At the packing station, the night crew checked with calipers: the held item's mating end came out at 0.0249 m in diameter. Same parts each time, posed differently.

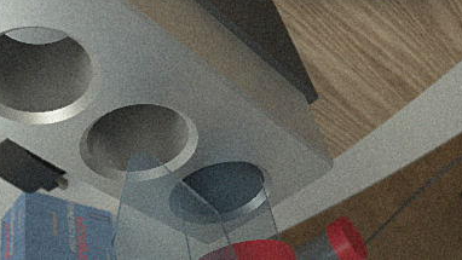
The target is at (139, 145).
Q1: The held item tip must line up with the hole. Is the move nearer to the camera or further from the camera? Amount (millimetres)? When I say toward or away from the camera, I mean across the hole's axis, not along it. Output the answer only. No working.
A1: further, 3.7 mm
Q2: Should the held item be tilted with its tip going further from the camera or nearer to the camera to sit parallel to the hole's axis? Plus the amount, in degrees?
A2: further, 2 degrees
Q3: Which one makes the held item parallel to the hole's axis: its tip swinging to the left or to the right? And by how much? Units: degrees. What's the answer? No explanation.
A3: right, 8 degrees

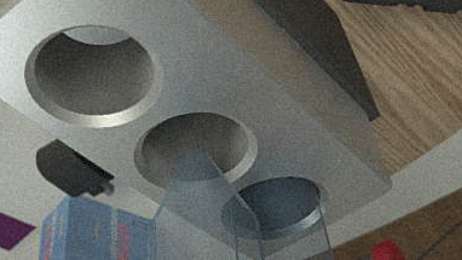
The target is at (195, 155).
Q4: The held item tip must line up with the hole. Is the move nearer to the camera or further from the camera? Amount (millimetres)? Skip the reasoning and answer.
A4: nearer, 0.7 mm
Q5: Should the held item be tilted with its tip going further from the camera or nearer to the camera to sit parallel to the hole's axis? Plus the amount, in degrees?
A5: 0 degrees
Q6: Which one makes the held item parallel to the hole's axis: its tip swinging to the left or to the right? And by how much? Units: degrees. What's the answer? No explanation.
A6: 0 degrees

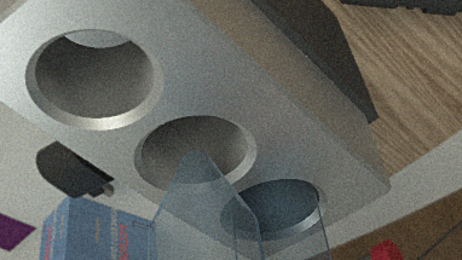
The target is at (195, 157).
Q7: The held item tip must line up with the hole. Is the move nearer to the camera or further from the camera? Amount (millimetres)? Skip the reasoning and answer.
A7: further, 0.2 mm
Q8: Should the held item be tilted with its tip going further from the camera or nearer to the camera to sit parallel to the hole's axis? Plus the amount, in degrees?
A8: 0 degrees
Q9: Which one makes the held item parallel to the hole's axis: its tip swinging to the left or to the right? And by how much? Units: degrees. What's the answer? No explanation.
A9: 0 degrees

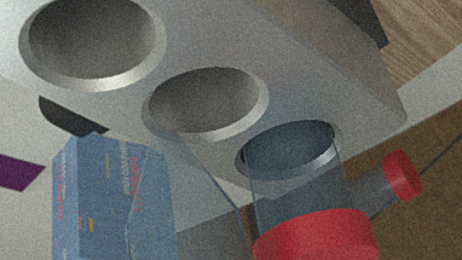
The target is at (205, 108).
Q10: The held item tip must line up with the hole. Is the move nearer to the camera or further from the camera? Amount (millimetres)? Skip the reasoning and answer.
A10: nearer, 1.5 mm
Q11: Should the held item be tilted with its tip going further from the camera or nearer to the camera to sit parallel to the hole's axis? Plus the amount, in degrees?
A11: further, 5 degrees
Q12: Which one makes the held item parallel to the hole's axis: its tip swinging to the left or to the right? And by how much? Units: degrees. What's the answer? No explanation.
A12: right, 3 degrees

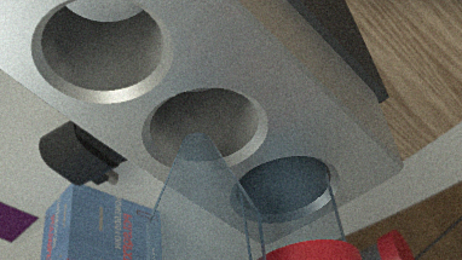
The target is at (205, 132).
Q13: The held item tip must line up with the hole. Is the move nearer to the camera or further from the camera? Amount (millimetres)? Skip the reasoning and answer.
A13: further, 0.7 mm
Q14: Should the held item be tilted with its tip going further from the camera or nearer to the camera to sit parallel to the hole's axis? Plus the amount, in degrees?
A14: further, 10 degrees
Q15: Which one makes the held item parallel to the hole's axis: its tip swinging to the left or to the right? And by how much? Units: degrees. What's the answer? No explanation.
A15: left, 1 degree

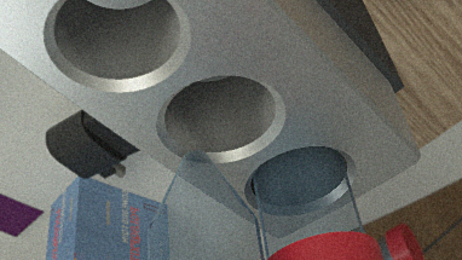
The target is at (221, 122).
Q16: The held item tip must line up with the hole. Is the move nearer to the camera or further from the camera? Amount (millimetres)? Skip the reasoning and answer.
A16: nearer, 11.8 mm
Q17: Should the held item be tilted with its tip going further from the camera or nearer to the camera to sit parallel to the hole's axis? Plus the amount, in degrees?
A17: nearer, 1 degree
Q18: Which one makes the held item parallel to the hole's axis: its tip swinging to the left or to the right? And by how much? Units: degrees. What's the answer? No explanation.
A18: 0 degrees

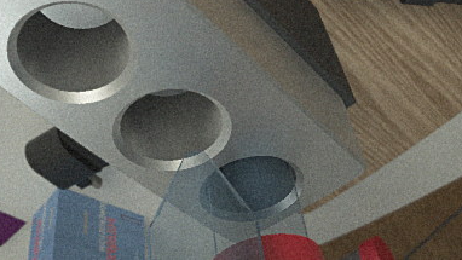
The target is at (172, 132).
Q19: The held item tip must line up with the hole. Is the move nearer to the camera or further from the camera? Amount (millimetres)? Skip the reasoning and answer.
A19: nearer, 1.0 mm
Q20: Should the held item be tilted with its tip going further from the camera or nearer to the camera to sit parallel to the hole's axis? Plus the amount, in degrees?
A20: further, 1 degree
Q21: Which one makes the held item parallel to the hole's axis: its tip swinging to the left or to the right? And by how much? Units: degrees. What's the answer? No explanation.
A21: 0 degrees

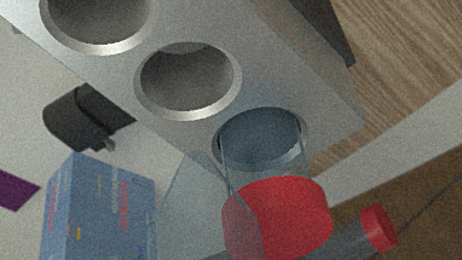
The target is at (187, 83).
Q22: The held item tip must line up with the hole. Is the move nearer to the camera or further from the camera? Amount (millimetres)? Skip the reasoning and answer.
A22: 0.0 mm
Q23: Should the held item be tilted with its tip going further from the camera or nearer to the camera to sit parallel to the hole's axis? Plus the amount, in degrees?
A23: 0 degrees
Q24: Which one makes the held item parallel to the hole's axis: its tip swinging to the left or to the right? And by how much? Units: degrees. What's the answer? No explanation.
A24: 0 degrees
